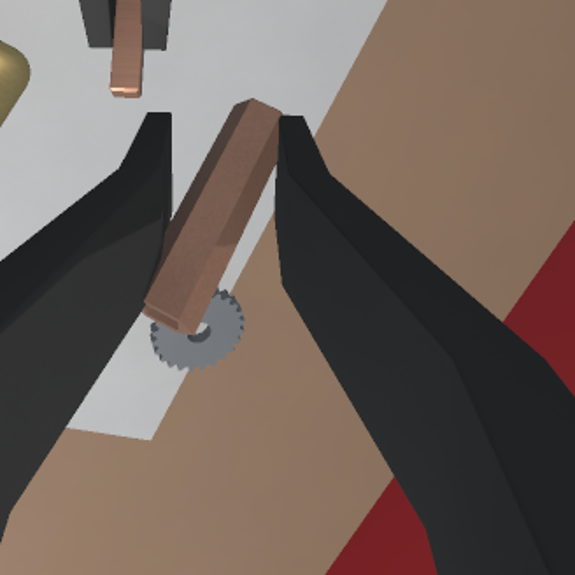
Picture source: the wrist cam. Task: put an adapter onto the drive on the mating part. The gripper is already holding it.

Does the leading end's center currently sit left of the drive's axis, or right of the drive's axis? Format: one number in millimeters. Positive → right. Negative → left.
29
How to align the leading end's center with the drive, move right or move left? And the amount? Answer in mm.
29 mm left
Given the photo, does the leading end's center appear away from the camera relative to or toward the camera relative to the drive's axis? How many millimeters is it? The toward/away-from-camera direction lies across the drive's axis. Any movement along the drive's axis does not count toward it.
1 mm toward
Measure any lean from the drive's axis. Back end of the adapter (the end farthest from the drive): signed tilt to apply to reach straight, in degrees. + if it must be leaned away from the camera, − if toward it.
16°
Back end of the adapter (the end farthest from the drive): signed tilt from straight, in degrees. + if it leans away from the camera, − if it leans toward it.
-16°
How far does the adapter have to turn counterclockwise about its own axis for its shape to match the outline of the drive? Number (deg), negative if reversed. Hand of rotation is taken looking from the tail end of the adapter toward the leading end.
-1
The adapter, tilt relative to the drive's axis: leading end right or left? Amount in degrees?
25 degrees right
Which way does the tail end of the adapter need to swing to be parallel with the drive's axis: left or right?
Right
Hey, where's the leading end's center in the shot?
(263, 116)
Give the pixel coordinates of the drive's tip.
(125, 94)
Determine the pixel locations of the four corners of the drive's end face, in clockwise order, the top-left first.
(111, 91), (137, 91), (138, 98), (114, 97)
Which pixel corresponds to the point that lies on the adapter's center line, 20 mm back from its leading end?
(222, 196)
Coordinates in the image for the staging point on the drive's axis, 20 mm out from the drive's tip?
(118, 189)
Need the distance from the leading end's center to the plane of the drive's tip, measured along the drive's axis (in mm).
4
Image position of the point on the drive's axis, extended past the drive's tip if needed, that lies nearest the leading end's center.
(124, 113)
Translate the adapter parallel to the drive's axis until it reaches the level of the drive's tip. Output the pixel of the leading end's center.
(263, 98)
